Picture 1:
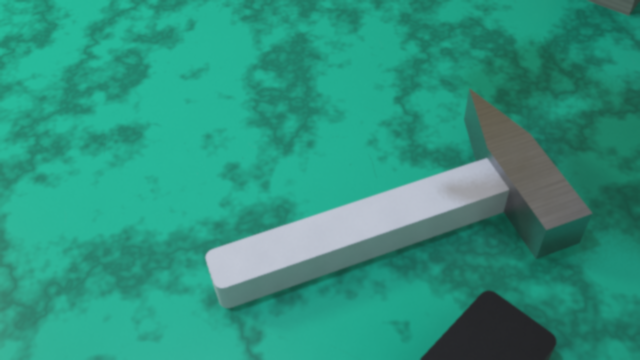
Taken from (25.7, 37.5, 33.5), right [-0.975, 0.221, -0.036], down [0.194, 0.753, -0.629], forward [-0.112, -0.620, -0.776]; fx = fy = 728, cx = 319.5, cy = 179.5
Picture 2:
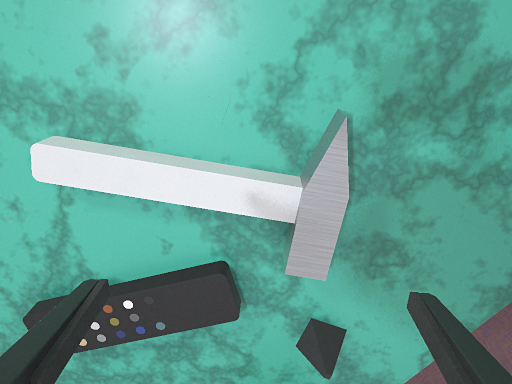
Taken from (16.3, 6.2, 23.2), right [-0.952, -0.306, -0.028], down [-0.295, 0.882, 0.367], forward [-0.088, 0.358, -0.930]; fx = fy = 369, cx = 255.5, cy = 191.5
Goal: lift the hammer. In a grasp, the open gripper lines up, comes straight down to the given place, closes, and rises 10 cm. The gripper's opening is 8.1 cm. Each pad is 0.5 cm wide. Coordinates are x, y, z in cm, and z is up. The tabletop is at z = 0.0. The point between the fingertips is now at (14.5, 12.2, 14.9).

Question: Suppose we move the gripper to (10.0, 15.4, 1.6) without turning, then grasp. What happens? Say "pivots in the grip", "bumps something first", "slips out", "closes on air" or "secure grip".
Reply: secure grip

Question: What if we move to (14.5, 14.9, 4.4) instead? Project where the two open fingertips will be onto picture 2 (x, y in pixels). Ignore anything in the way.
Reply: (175, 212) and (318, 217)

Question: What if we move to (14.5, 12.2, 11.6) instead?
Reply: (146, 230) and (374, 239)

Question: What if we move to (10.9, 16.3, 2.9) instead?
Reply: (233, 237) and (362, 243)

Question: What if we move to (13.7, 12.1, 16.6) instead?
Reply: (119, 337) and (469, 352)

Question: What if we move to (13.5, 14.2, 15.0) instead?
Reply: (131, 350) and (407, 362)

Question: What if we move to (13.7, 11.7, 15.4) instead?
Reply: (138, 290) and (453, 303)
